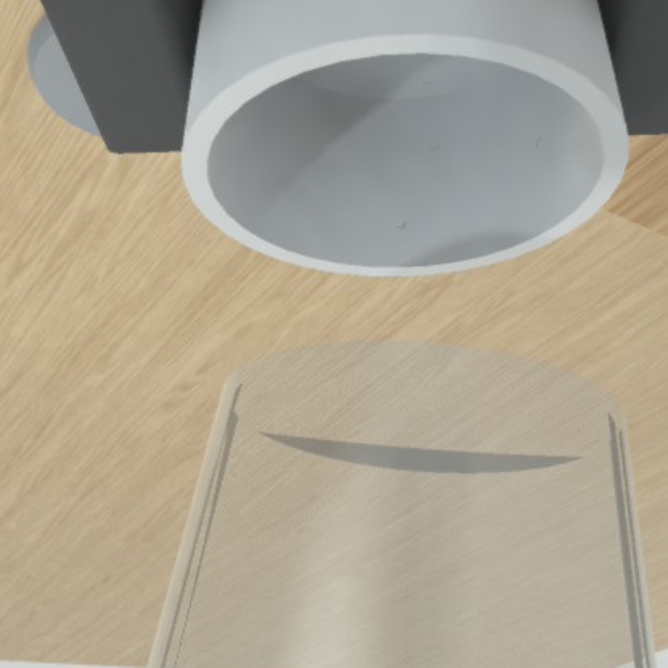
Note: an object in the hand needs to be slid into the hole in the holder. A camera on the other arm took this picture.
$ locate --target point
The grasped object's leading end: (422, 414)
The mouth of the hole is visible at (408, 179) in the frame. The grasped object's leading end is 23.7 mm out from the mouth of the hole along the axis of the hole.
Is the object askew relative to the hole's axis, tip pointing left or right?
right

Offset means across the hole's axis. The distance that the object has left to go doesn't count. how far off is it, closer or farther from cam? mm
farther, 6.9 mm

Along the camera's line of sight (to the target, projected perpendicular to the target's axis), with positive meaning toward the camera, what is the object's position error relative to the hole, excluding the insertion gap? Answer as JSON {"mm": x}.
{"mm": -6.9}

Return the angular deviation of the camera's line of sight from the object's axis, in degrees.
74 deg

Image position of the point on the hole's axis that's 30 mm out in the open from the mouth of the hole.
(420, 461)

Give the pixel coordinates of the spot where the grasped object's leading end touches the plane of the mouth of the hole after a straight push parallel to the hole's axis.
(413, 210)

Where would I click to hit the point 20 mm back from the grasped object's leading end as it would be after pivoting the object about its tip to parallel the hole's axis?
(433, 645)

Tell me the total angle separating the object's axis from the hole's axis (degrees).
7 deg
